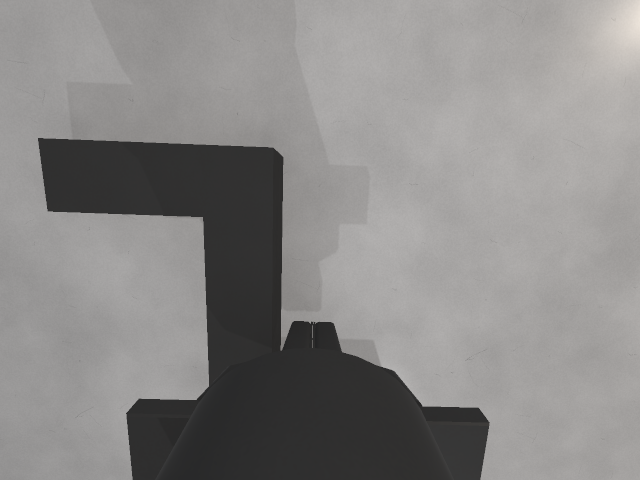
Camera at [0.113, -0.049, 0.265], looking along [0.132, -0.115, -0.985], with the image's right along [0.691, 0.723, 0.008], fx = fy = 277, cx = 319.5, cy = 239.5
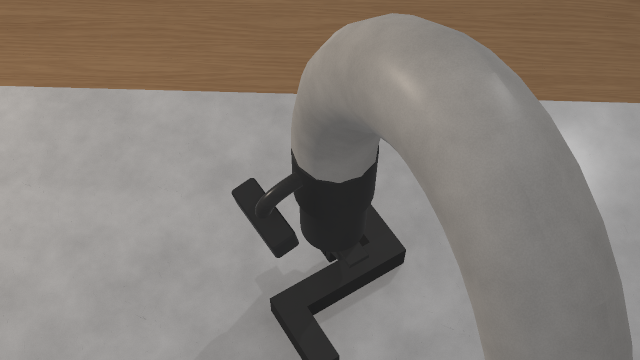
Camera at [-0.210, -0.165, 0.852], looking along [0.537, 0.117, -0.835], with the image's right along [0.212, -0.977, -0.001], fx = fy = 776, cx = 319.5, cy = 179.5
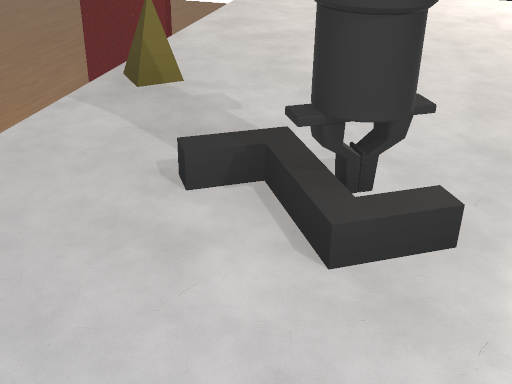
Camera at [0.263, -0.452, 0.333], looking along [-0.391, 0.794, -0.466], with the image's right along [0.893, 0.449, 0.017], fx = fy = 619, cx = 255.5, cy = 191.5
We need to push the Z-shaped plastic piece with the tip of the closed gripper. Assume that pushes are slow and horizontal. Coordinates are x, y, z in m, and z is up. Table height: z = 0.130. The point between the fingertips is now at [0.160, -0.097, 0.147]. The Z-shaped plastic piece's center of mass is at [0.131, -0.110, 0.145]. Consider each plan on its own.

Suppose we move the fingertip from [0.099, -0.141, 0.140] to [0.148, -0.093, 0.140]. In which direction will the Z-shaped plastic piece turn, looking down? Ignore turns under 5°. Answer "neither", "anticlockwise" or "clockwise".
neither

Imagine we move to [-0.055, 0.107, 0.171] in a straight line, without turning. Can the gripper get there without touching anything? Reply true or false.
true

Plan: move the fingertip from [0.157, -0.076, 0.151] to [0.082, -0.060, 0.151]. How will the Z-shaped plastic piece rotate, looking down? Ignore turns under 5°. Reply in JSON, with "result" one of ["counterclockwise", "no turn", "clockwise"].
{"result": "counterclockwise"}

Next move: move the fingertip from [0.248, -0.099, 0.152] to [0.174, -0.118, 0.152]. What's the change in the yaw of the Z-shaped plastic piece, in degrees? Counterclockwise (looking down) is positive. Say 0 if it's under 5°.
-11

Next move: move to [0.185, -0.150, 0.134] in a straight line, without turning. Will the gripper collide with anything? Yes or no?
Yes

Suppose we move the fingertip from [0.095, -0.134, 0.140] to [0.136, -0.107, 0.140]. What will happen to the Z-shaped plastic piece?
It slides along with almost no turn.

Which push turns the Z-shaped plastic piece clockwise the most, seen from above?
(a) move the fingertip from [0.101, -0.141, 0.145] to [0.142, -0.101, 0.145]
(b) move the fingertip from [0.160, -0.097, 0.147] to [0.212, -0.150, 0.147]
(b)

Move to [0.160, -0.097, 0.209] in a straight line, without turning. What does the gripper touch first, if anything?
Nothing

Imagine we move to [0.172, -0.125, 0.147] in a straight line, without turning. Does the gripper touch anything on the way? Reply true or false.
true

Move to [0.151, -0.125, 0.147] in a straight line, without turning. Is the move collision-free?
No.

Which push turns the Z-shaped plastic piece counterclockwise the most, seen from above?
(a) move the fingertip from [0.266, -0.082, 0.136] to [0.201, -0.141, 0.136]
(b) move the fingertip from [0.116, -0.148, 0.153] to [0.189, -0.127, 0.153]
(b)

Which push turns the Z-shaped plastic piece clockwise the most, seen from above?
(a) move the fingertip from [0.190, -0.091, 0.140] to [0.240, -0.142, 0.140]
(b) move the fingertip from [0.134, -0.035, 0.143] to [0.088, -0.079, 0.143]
(a)

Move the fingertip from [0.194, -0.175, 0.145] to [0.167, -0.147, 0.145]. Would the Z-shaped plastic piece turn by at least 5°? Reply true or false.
false

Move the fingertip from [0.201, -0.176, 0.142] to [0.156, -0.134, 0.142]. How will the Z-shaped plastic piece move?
It slides along with almost no turn.

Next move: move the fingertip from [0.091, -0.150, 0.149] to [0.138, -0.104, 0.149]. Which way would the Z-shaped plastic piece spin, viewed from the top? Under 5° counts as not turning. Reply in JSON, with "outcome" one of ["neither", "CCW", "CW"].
{"outcome": "neither"}
